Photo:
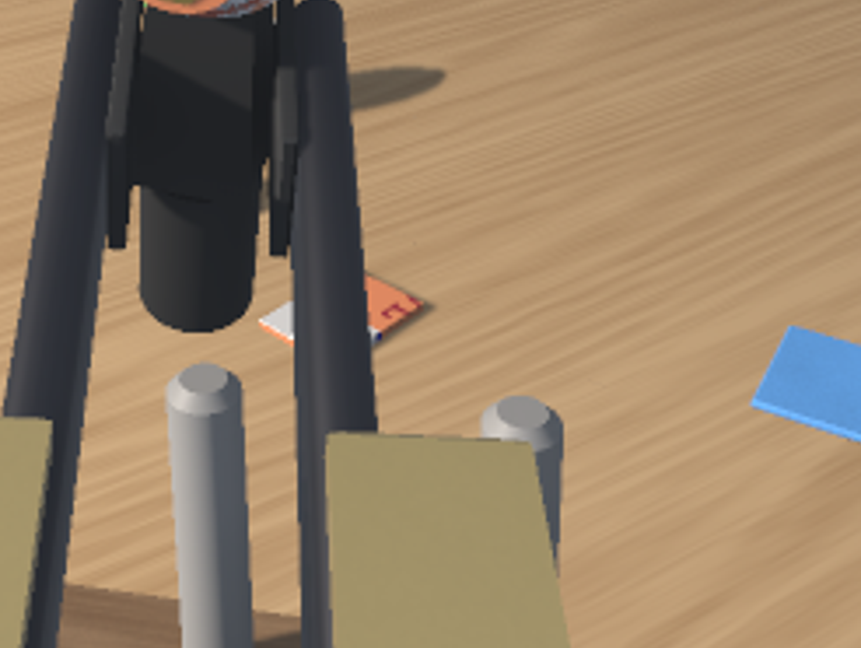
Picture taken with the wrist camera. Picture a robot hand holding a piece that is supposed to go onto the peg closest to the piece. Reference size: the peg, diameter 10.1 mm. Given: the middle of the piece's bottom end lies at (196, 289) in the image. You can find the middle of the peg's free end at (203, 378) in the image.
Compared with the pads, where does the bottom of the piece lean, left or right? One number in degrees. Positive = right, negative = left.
0
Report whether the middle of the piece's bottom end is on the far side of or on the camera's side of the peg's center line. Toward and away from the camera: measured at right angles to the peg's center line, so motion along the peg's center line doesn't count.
Camera's side
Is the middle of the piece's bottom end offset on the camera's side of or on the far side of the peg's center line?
Camera's side
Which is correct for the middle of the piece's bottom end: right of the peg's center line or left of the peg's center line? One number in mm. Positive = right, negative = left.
-0.3
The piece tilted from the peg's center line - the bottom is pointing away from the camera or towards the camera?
Away
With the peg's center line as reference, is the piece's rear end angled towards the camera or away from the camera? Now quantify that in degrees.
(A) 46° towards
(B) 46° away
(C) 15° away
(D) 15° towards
D
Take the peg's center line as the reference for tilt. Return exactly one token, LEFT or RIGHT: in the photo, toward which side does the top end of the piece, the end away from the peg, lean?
RIGHT
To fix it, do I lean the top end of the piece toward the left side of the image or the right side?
Left side
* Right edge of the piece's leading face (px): (253, 288)
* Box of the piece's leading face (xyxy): [139, 246, 253, 334]
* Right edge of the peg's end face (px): (227, 376)
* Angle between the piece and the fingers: 90°
